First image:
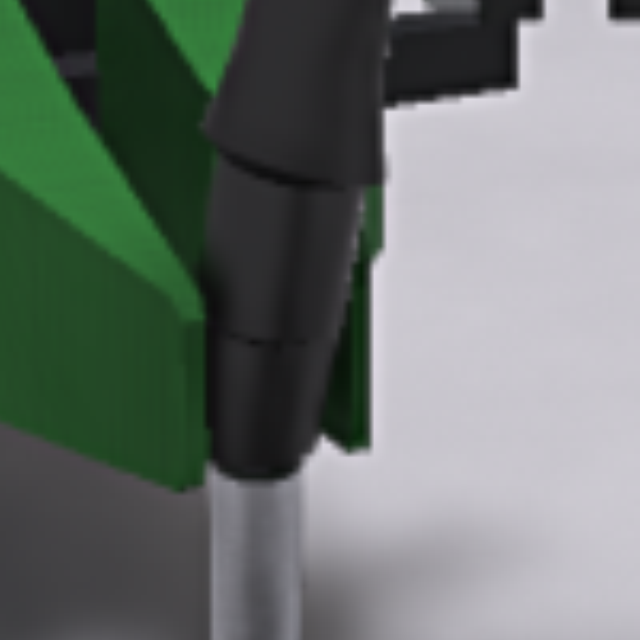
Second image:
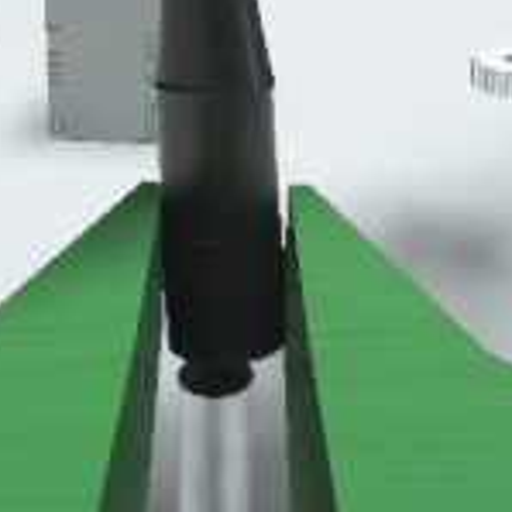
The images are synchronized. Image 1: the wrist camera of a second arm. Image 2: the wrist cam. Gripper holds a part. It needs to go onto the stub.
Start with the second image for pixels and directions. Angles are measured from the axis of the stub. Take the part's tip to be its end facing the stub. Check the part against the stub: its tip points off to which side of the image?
Right
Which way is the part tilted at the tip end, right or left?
Right
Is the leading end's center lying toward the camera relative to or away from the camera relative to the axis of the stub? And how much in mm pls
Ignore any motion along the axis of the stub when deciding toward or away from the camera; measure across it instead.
Away, 0.5 mm
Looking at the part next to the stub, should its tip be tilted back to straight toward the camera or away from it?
Its tip should be tilted back away from the camera.
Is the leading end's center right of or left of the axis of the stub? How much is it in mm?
Right, 1.2 mm
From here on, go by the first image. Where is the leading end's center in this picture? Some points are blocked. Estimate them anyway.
(247, 429)
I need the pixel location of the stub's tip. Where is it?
(259, 460)
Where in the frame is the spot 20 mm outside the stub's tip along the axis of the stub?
(263, 228)
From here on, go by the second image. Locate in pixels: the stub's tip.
(215, 374)
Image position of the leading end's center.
(228, 341)
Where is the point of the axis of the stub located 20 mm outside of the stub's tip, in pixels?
(216, 181)
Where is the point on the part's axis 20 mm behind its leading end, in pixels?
(215, 134)
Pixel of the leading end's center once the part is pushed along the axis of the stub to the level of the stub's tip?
(228, 371)
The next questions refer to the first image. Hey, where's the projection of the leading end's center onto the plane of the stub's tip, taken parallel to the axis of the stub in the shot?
(247, 466)
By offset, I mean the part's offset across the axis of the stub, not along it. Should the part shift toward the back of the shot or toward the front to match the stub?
Toward the back
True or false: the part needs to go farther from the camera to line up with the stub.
True
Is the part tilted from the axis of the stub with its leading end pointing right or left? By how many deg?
Left, 7°
